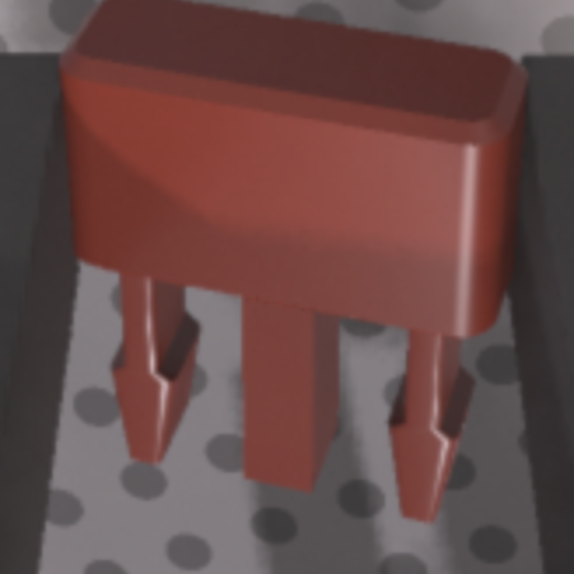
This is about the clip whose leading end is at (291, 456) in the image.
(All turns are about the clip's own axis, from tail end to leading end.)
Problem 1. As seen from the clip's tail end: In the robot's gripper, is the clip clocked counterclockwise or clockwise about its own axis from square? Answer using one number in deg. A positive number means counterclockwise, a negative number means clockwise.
-16
